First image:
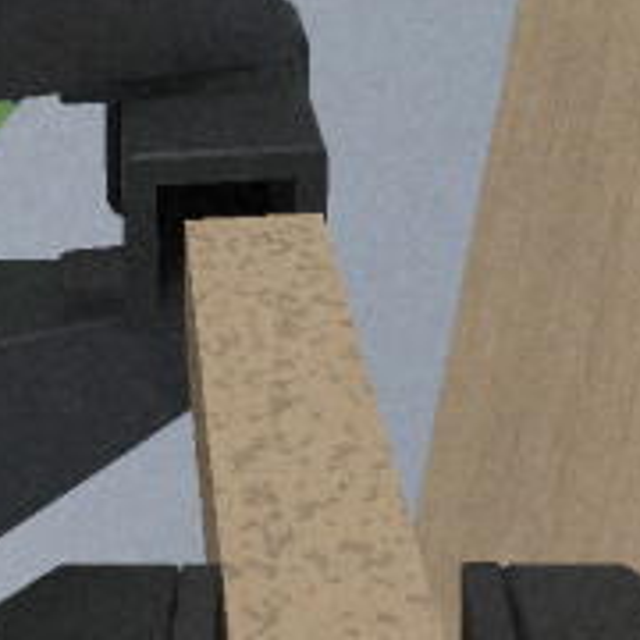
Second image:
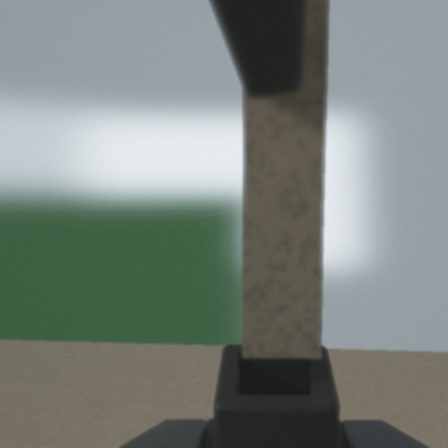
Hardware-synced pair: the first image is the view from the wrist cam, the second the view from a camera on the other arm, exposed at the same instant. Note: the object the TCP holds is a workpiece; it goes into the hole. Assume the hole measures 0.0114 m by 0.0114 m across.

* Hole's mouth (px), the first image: (226, 245)
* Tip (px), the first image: (253, 279)
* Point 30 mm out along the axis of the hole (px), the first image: (263, 481)
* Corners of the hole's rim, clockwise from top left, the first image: (156, 185), (296, 178), (294, 303), (158, 312)
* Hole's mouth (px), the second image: (275, 371)
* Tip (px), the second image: (280, 338)
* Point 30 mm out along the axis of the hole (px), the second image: (277, 171)
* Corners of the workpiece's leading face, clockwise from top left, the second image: (245, 321), (314, 321), (321, 358), (242, 357)
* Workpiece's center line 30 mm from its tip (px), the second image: (283, 139)
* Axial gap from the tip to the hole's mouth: 4.3 mm
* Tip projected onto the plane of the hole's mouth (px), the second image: (280, 365)
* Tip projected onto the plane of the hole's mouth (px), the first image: (249, 252)

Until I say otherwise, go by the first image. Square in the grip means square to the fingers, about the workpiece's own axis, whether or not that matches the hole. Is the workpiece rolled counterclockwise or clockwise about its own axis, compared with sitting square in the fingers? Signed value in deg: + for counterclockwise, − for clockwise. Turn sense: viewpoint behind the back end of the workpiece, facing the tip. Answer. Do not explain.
-1

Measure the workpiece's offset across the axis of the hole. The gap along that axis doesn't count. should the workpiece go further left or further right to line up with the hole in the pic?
further left

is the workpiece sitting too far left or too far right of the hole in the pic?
too far right

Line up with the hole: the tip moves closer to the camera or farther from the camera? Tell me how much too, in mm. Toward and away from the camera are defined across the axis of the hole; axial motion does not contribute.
Closer, 1.0 mm

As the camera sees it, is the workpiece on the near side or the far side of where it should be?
the far side

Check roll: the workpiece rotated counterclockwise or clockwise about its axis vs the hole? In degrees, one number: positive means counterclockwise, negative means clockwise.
0
